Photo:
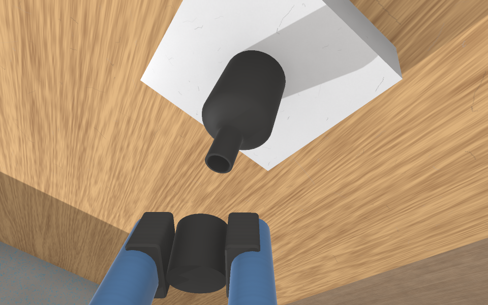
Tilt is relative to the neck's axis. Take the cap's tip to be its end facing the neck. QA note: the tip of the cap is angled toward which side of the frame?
Left

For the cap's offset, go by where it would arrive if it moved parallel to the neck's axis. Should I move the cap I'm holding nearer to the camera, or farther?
I should move it farther.

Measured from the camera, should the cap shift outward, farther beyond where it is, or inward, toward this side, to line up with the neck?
Outward

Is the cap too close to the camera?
Yes.

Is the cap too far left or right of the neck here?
right

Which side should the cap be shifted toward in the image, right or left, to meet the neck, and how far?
Left, 3.6 mm

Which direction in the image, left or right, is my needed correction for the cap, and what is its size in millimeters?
Left, 3.6 mm

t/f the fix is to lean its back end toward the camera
false

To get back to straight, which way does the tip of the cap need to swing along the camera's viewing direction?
Toward the camera
